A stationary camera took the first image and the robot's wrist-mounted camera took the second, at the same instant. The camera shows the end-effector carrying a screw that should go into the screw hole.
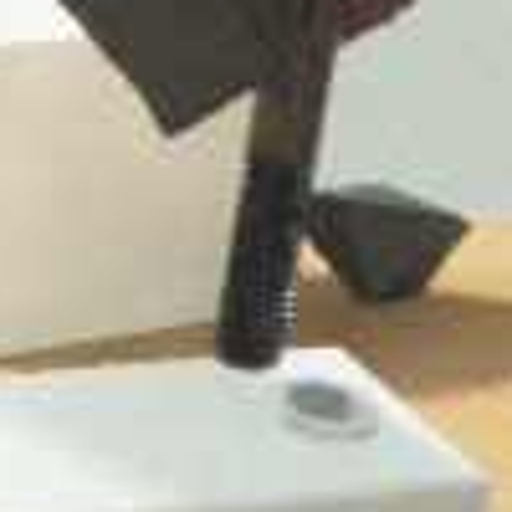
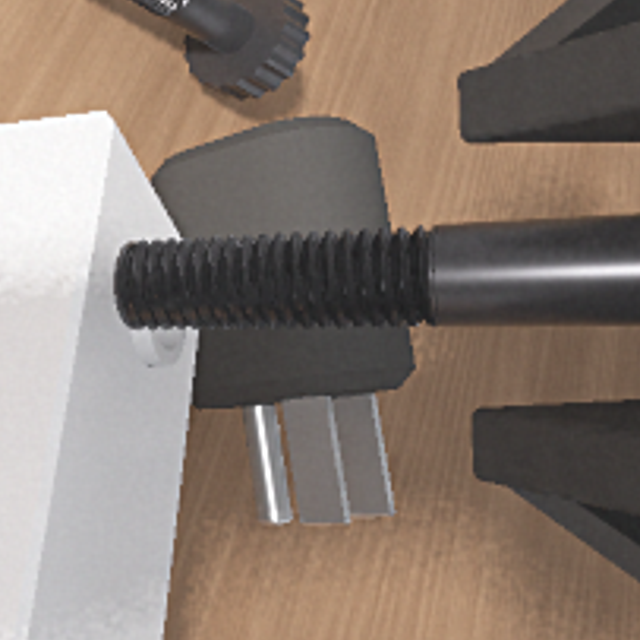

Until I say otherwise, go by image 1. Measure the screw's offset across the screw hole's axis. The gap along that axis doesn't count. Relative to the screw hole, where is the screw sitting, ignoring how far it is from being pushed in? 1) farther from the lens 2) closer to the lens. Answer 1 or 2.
1
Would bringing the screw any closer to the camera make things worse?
No
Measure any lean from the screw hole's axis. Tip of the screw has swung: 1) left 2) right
2
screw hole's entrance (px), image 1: (325,401)
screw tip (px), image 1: (245,357)
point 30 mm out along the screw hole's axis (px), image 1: (383,141)
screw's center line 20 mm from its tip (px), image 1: (275,185)
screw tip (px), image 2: (129,285)
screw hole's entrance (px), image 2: (167,303)
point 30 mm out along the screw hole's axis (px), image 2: (532,290)
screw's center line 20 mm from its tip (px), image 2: (377,277)
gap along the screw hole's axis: 0.3 mm
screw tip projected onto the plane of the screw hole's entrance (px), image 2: (126,285)
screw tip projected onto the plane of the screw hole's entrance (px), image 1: (245,359)
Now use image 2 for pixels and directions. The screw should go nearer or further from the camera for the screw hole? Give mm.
Further, 11.0 mm.
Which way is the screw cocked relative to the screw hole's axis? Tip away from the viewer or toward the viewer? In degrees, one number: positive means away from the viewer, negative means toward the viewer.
2
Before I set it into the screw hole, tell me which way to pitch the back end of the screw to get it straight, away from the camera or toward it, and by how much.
Away from the camera by 2°
